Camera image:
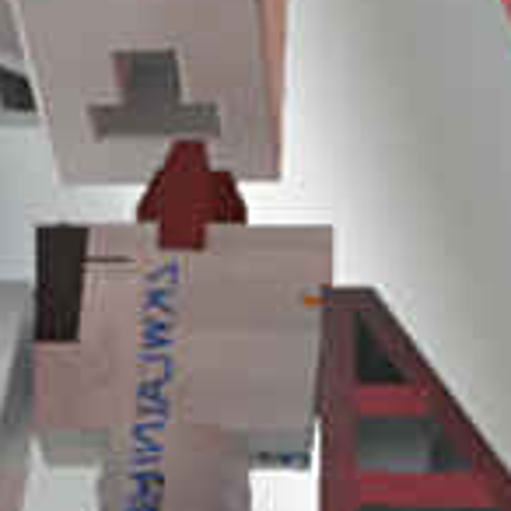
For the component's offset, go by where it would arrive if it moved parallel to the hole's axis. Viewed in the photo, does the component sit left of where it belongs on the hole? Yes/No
No
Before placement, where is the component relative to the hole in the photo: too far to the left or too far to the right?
It's too far to the right.
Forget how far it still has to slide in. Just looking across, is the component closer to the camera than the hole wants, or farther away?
farther away
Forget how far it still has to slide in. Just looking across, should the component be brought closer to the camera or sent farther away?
closer
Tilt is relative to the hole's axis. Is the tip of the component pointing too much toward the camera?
Yes
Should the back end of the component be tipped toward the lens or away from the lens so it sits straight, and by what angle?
Toward the lens, 6°
